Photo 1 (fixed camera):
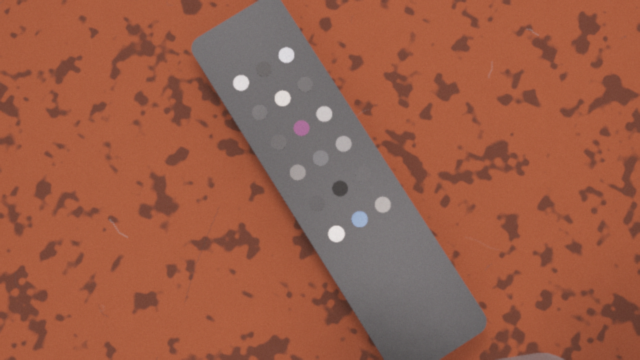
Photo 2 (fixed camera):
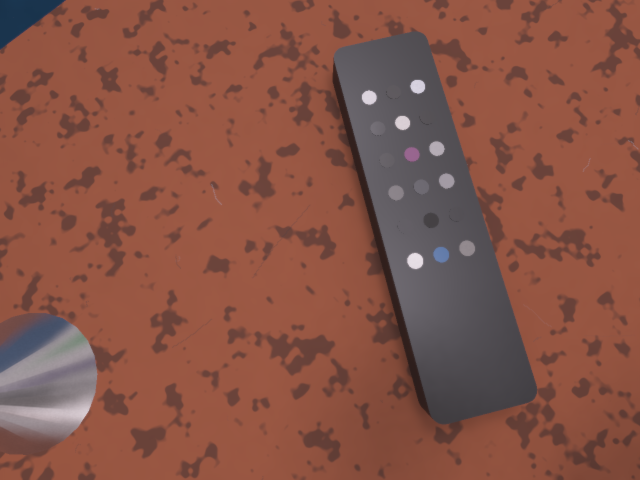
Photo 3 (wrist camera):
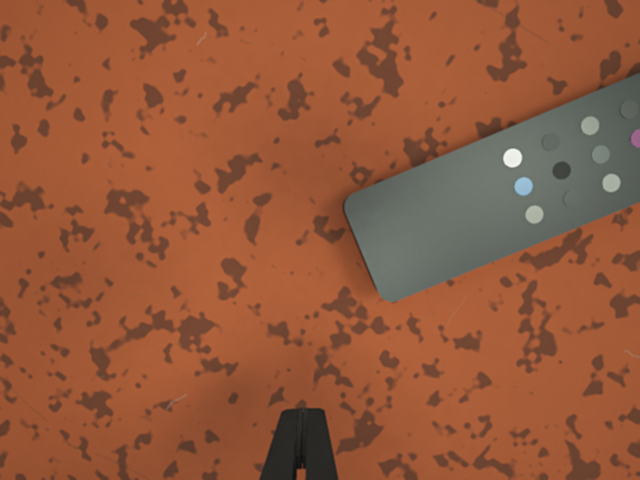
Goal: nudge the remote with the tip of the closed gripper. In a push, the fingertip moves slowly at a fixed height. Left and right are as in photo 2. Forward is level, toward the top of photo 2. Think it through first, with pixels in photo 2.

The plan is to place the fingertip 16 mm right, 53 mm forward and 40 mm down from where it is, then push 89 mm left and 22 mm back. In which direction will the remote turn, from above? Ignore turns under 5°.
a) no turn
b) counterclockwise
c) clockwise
Center of mass: (423, 216)
Path: (617, 353) to (417, 405)
Looking along the push, its line passes 80 mm left of the center of mass.
Pushing on the left turns it clockwise.
Answer: c
